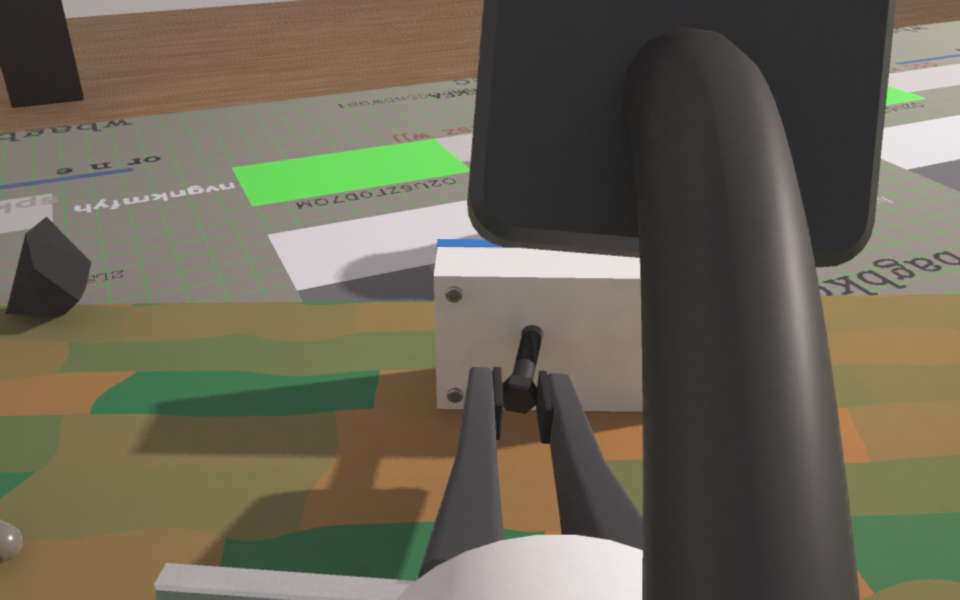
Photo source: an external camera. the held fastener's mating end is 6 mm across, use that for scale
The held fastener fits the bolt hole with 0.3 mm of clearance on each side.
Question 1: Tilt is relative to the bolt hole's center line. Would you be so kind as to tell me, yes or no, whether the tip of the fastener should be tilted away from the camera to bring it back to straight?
Yes

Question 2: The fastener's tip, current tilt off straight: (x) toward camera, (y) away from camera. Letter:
x

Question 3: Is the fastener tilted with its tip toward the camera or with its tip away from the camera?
It's tilted 3° with its tip toward the camera.

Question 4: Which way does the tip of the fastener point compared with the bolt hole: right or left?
Right

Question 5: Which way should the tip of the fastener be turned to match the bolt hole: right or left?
Left

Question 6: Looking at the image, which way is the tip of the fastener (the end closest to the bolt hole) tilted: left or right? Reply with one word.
right
